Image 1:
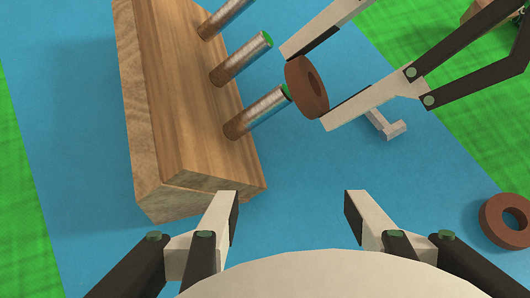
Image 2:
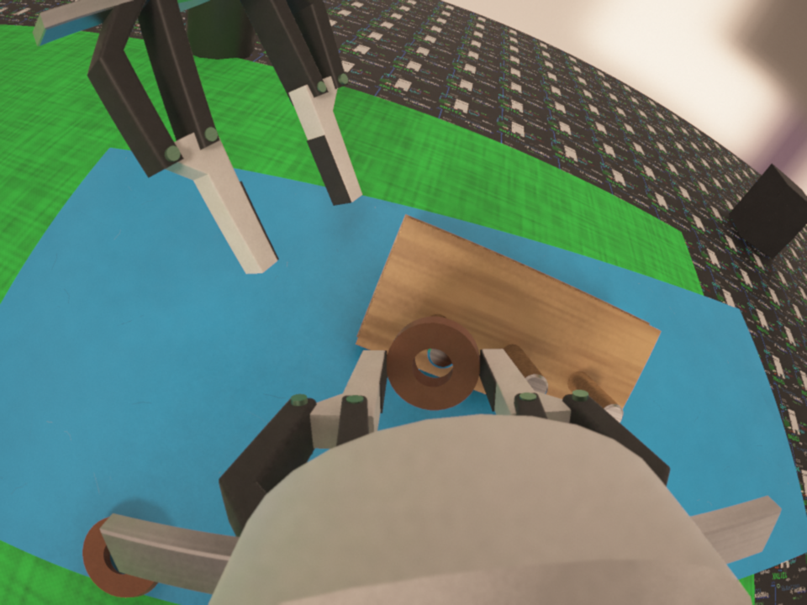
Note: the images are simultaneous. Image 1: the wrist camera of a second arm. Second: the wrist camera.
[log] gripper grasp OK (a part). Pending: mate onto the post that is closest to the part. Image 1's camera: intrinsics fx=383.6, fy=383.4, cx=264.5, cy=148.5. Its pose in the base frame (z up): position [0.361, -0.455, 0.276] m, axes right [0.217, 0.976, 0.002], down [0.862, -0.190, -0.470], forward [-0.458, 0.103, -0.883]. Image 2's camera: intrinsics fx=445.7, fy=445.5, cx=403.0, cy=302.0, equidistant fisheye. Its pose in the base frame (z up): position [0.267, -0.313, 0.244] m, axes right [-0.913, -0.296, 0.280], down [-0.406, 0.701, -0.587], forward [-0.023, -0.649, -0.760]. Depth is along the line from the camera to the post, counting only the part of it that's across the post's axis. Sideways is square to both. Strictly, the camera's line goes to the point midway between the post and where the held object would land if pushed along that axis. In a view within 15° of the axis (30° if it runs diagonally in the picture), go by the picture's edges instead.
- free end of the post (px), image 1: [288, 91]
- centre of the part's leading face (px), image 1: [300, 91]
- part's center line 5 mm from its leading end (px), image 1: [308, 87]
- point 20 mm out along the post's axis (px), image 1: [317, 70]
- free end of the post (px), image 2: [443, 354]
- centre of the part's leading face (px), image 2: [434, 359]
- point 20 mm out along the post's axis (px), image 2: [447, 372]
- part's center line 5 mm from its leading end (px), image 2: [433, 364]
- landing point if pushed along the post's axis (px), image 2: [433, 354]
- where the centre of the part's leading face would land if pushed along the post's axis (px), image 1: [291, 97]
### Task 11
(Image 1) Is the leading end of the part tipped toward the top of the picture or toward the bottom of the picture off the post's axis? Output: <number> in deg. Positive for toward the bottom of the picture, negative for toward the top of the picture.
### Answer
-9
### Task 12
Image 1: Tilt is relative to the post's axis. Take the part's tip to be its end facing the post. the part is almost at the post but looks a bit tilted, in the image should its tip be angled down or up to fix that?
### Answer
its tip should be angled down.
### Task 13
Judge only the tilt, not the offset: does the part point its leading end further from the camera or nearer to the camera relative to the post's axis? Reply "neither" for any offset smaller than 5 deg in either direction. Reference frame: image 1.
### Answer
neither
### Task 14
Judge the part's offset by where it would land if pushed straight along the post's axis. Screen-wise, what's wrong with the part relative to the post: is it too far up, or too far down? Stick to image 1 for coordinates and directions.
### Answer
It's too far down on the screen.
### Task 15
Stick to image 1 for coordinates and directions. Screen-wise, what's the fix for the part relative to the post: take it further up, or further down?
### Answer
Take it further up on the screen.
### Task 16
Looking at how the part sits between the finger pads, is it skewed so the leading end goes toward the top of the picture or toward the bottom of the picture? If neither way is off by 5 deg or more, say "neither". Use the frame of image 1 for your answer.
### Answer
up
